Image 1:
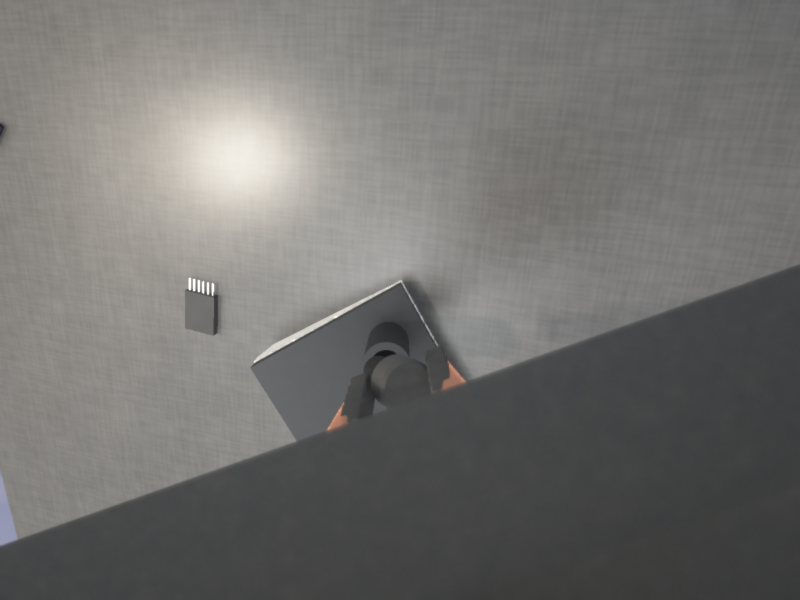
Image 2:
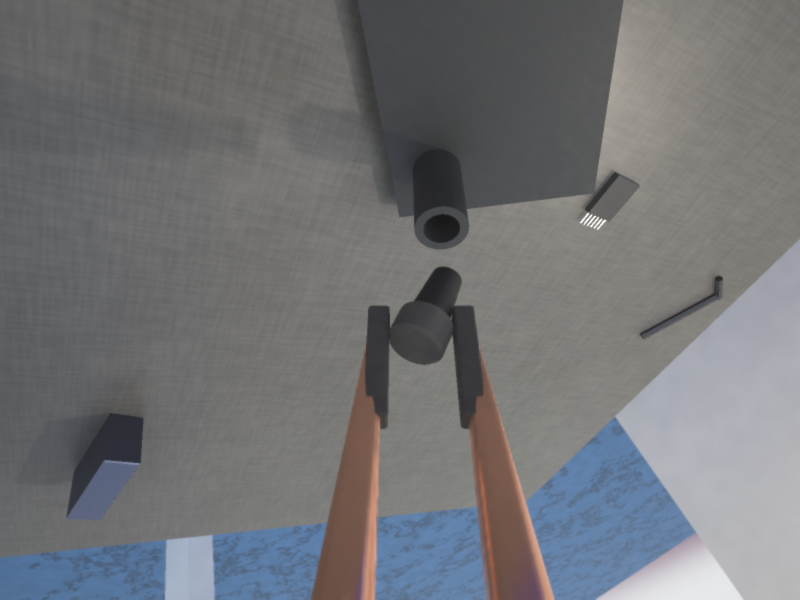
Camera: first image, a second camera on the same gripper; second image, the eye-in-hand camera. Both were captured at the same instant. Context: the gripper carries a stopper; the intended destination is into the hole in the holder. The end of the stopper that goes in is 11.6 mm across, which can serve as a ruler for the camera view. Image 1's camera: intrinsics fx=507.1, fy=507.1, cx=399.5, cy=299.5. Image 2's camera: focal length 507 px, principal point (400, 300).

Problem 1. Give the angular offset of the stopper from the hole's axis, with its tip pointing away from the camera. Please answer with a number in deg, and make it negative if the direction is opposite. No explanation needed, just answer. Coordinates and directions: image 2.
+3
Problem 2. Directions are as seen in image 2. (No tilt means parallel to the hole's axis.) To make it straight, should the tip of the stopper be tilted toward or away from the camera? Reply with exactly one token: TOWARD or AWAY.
TOWARD
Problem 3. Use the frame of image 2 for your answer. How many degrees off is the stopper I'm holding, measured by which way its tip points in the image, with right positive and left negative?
21°
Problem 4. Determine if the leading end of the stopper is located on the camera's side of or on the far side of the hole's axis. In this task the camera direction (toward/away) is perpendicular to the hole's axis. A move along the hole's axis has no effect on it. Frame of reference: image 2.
far side
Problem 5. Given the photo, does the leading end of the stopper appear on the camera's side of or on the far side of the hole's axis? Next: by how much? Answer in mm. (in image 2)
4.8 mm to the far side
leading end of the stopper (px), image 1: (377, 370)
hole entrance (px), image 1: (386, 365)
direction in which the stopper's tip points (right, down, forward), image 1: [-0.35, -0.05, 0.94]
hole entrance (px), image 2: (441, 228)
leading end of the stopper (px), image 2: (446, 278)
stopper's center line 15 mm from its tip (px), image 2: (430, 312)
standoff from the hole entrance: 18.0 mm
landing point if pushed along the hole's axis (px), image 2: (443, 240)
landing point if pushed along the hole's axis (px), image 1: (379, 354)
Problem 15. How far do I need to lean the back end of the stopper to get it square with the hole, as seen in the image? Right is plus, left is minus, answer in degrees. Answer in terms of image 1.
-20°
